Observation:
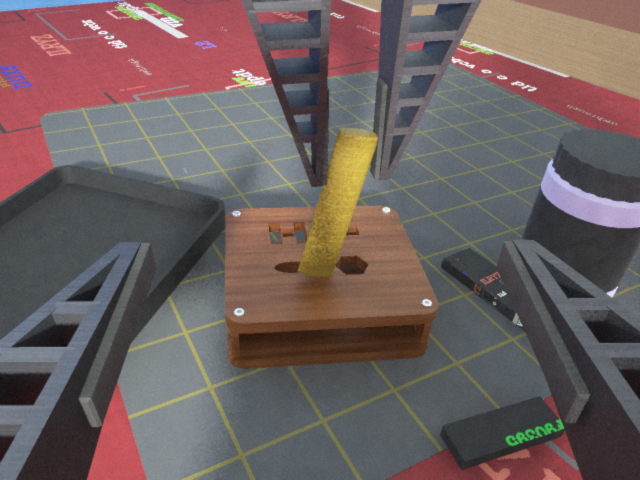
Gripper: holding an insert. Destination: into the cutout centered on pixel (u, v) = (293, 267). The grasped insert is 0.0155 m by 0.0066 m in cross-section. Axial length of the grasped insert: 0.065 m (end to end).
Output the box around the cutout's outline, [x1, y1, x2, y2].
[274, 261, 312, 272]

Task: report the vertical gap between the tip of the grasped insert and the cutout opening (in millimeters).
2.8 mm

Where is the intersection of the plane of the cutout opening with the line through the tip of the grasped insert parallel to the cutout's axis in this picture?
(315, 276)

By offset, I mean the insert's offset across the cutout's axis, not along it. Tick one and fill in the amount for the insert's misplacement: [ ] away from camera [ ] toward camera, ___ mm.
Toward camera, 5.7 mm

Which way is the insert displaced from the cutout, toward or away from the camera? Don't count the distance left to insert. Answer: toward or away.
toward

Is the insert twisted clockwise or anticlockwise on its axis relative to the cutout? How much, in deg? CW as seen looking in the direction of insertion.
anticlockwise, 4 degrees

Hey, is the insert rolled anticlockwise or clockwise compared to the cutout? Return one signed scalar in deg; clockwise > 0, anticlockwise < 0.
-4

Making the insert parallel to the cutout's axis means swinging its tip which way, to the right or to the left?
right

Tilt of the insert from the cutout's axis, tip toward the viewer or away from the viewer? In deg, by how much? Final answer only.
toward, 2 degrees

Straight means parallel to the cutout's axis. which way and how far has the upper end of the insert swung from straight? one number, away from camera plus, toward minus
+2°
